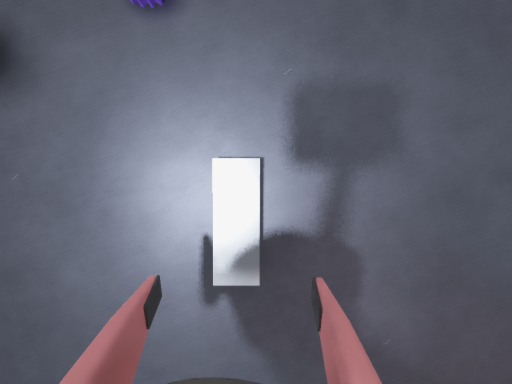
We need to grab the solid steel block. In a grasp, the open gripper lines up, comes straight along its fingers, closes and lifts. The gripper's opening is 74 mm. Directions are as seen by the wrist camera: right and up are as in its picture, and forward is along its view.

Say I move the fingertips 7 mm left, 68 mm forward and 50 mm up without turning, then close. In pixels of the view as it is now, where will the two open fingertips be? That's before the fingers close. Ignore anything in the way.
(177, 186) and (284, 187)

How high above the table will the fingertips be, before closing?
19 mm

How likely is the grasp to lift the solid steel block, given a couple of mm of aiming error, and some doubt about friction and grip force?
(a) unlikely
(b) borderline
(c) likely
c

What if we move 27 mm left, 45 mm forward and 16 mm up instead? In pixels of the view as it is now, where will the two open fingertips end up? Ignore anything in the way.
(137, 240) and (256, 242)

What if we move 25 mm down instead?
(161, 335) and (311, 337)
